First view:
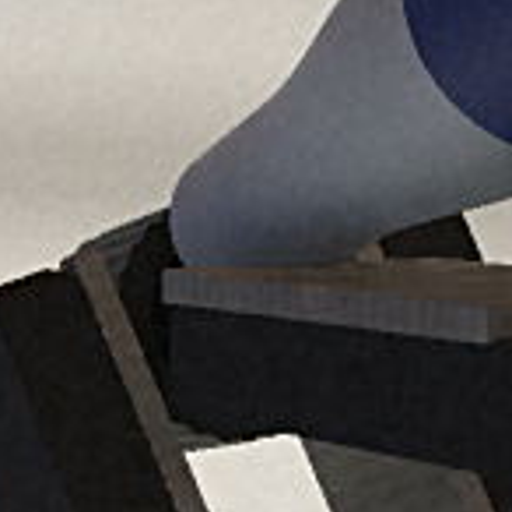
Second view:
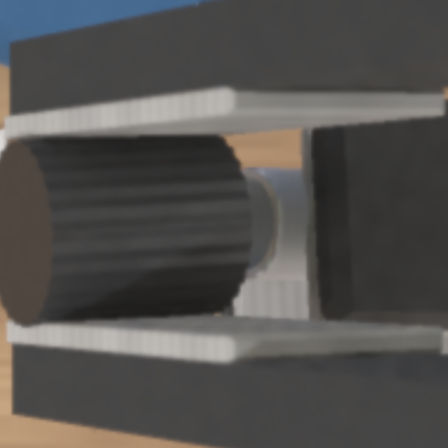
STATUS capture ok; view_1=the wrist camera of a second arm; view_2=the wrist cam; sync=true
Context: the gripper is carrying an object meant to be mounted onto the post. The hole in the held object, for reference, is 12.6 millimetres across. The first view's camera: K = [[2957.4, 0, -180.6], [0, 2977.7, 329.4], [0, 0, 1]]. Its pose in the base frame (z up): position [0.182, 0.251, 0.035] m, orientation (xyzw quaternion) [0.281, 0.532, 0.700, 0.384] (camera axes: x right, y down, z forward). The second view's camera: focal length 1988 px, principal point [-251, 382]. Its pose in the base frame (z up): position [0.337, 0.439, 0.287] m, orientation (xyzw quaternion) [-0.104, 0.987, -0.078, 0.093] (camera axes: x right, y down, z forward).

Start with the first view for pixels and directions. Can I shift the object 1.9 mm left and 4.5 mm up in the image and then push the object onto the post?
No. Swing the object's tail end 8.3° down in the image, pivoting on its leading end. Then make that move, and slide it straight on.
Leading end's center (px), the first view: [233, 316]
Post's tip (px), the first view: [245, 225]
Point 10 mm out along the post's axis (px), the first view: [194, 262]
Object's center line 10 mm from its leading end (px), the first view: [185, 329]
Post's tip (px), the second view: [246, 223]
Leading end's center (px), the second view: [209, 222]
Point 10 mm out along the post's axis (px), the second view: [161, 222]
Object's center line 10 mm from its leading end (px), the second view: [114, 228]
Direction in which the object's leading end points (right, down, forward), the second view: [0.97, -0.07, 0.22]
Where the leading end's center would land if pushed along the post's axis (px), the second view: [275, 223]
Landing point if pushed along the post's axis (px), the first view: [274, 289]
